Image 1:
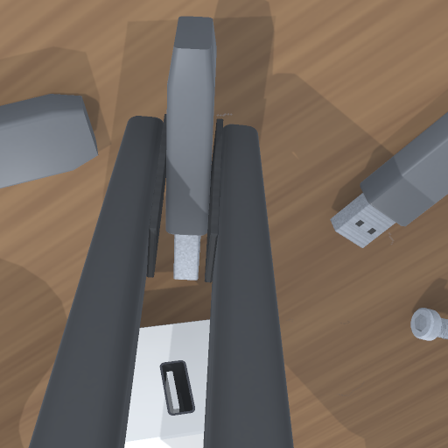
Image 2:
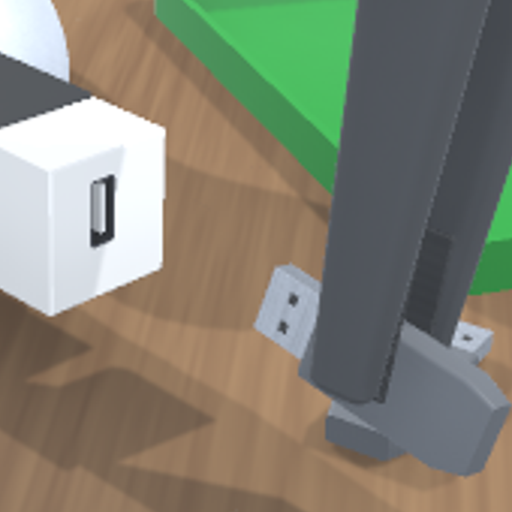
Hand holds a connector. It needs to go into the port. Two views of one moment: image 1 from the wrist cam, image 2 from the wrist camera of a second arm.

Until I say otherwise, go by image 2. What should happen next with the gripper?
Tilt the connector's rear end 7 deg toward the top of the picture and 5 deg nearer to the camera, pivoting on its tip. Twist it 14 deg anticlockwise, as seen from its rear end. Then push it straight in.

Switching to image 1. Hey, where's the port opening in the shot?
[177, 387]

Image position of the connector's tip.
[187, 259]

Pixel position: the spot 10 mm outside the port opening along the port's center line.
[179, 360]

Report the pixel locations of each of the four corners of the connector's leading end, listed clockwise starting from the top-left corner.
[177, 239], [200, 240], [197, 281], [173, 280]

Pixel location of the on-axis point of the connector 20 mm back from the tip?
[190, 172]

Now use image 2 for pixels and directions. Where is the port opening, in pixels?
[102, 211]

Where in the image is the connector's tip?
[271, 295]

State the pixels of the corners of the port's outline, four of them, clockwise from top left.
[92, 184], [113, 176], [112, 238], [92, 246]

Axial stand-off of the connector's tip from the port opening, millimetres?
42 mm

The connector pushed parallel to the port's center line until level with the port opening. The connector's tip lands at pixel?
[103, 211]

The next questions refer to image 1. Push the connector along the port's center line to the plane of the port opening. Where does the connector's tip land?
[176, 386]
